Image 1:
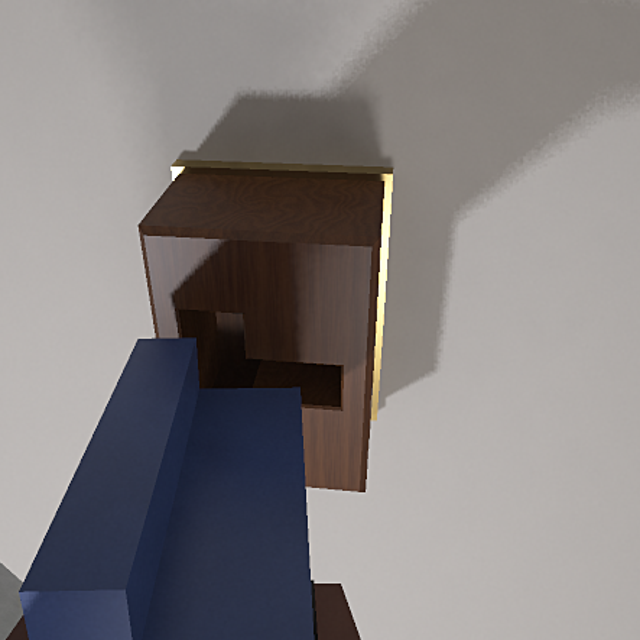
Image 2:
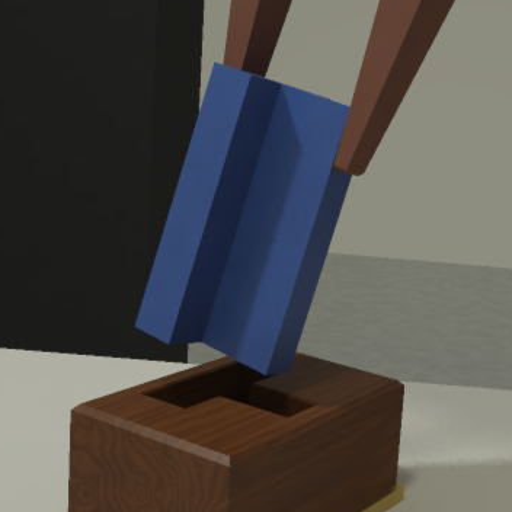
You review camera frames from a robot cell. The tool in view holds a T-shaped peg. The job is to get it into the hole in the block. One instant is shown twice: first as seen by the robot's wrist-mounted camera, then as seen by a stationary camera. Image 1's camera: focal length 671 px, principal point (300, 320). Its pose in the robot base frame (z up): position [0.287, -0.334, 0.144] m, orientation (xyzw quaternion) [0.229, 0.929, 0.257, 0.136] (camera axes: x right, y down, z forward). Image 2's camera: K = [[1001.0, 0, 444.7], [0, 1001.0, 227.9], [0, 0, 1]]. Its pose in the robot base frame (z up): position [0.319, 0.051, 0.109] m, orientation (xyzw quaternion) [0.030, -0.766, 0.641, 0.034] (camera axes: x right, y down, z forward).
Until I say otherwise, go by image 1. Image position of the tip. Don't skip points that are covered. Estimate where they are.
(223, 408)

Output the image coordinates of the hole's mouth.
(262, 382)

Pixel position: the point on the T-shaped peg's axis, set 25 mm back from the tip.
(214, 463)

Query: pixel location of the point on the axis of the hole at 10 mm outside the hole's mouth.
(255, 405)

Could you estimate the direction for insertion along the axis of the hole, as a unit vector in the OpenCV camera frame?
[0.14, -0.54, 0.83]

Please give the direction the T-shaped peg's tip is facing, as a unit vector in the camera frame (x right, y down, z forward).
[-0.03, -0.39, 0.92]

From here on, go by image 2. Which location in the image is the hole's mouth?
(246, 392)

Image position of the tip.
(228, 348)

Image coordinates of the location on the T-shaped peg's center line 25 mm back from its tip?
(251, 273)

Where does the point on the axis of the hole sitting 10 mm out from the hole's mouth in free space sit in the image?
(247, 361)

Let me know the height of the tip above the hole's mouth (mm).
12.3

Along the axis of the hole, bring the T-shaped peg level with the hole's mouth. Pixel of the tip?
(226, 385)

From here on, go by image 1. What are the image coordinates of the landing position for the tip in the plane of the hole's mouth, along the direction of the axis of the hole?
(233, 379)

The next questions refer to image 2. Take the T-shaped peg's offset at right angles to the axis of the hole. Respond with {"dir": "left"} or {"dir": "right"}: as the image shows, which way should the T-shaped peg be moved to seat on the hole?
{"dir": "right"}

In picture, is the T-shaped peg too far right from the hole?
No

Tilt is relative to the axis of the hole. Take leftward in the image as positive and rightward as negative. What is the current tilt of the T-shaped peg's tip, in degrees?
13.6°

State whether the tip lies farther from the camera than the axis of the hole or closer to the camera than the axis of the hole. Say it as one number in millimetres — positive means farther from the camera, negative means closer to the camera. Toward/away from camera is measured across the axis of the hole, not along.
5.5

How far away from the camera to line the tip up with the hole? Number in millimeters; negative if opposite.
-5.5

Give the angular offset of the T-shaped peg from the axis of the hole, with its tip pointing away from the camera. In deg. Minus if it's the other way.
-1.7

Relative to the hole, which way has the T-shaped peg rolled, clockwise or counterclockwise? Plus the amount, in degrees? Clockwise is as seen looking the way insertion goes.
0.1° clockwise

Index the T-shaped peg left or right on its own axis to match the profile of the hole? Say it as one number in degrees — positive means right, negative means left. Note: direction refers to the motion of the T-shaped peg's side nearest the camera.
0.1

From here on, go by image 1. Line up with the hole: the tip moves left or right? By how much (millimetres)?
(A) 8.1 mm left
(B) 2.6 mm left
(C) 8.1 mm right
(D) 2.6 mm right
C

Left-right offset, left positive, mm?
8.1 mm

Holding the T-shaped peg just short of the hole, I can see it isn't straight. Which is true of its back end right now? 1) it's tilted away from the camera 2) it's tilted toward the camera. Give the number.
2
